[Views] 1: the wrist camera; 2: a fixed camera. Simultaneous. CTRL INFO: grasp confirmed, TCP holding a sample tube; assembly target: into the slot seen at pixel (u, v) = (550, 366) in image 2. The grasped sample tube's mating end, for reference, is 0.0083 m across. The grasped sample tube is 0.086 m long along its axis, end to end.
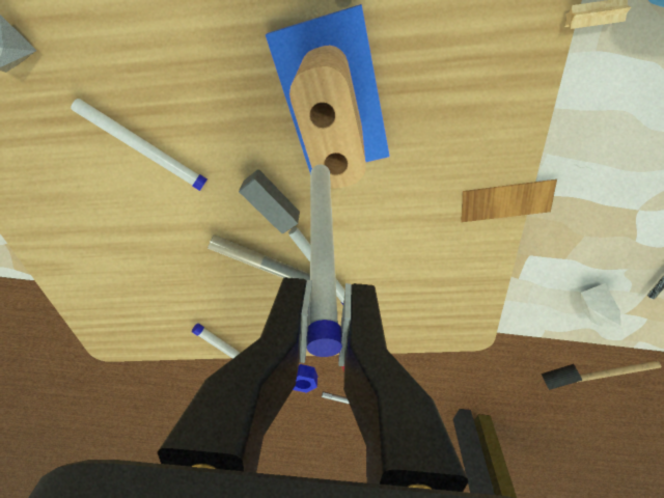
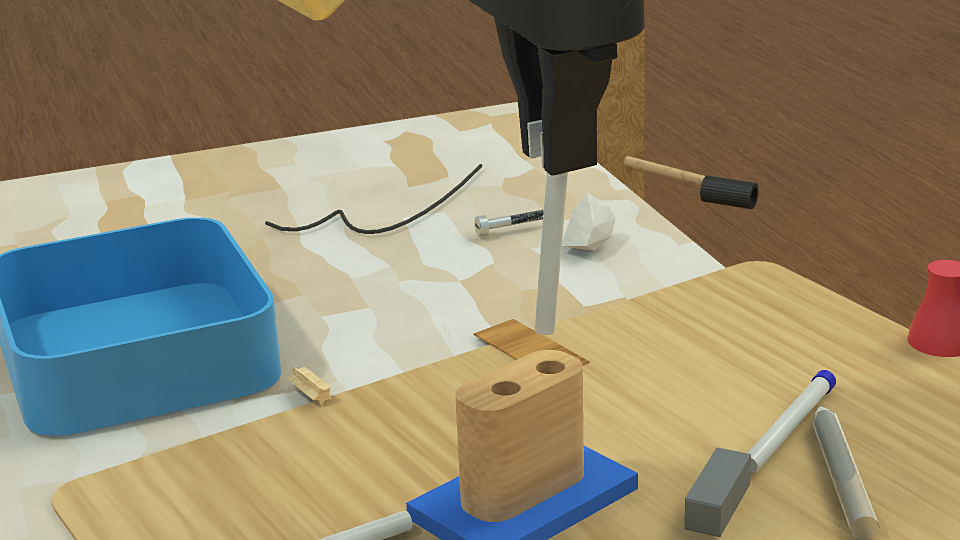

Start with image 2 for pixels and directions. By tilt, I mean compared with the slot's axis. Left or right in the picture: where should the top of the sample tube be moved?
Left

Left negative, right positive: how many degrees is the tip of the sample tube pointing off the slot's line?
-6°

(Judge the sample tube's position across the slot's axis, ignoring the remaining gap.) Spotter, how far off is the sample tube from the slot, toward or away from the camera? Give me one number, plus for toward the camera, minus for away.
+8.5 mm

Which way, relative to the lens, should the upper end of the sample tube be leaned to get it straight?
Toward the lens

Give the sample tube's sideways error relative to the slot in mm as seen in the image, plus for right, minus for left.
-2.0 mm

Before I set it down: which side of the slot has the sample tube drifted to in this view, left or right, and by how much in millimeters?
Left, 2.0 millimeters
